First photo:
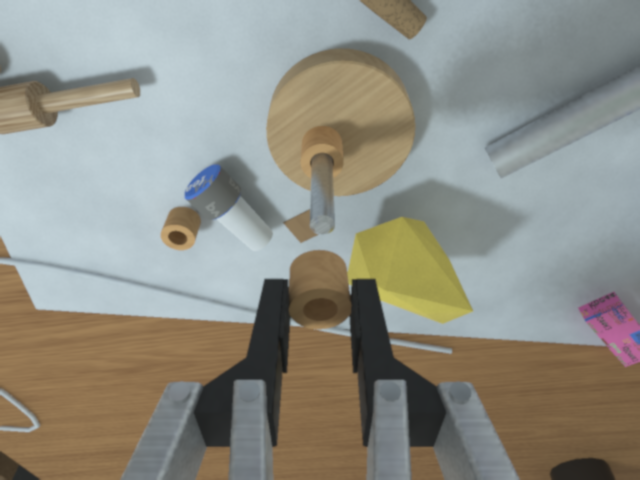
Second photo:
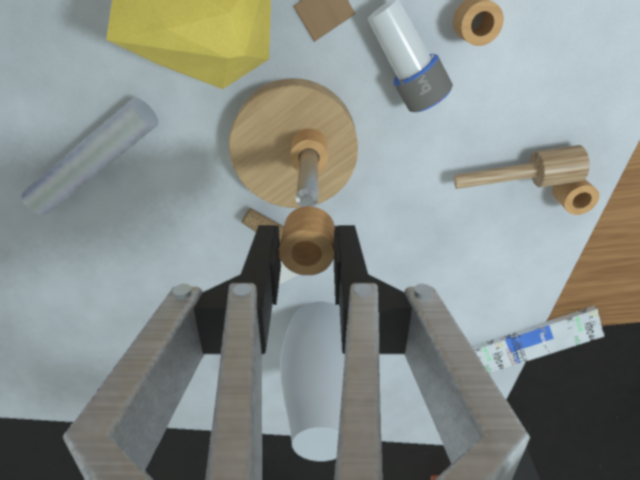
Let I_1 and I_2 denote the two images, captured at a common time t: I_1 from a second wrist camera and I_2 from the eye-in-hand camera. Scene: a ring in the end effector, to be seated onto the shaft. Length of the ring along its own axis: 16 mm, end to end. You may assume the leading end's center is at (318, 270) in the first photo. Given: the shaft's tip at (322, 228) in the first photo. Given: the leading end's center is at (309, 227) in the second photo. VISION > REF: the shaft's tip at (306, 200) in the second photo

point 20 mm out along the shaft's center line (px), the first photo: (322, 269)
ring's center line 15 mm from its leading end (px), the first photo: (320, 307)
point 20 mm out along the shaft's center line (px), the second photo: (305, 227)
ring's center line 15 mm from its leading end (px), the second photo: (306, 252)
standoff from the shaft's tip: 20.4 mm
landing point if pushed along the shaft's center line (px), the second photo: (310, 200)
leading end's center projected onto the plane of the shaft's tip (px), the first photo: (318, 228)

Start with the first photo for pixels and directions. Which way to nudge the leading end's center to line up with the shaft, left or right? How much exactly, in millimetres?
right, 1.5 mm

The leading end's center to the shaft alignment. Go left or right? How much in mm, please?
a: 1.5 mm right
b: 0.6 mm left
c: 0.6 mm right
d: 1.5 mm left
a

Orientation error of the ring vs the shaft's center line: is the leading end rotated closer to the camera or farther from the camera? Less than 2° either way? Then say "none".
none
